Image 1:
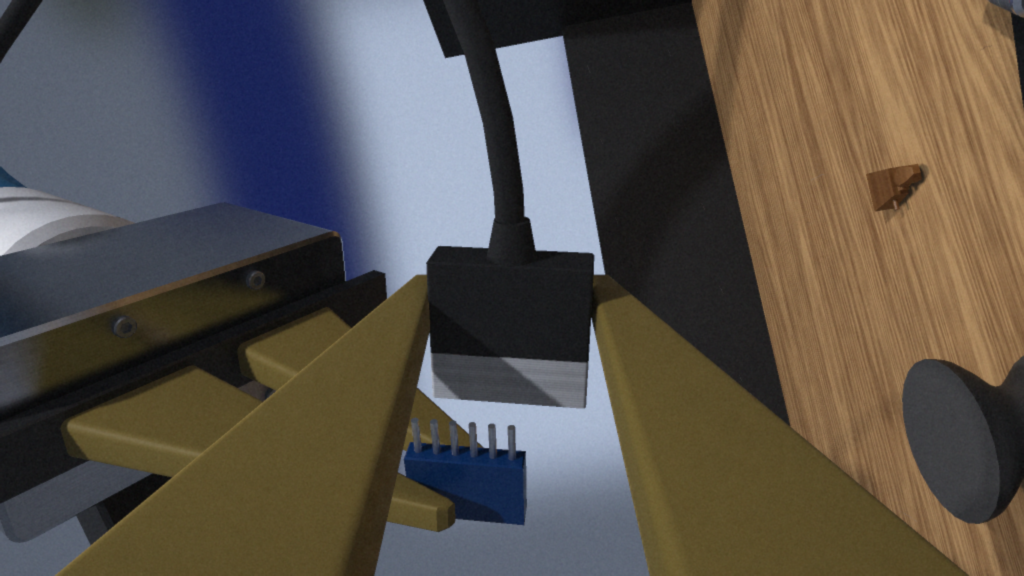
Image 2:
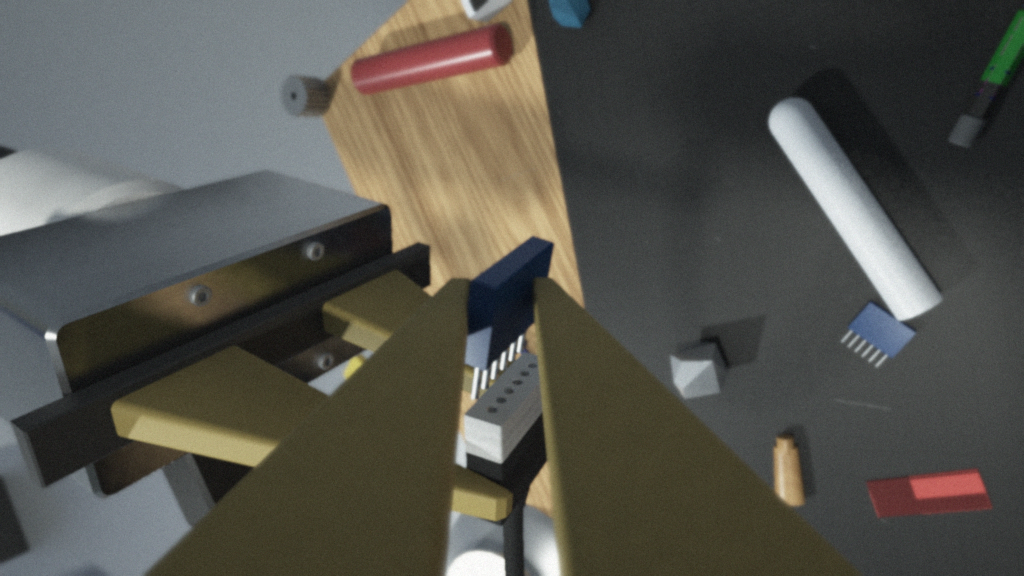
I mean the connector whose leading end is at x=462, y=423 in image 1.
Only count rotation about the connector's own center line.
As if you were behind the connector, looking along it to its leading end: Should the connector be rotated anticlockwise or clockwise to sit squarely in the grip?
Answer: anticlockwise
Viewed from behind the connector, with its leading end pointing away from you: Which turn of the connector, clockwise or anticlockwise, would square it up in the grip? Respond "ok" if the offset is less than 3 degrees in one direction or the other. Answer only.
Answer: anticlockwise
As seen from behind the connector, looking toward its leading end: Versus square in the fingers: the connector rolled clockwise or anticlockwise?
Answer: clockwise
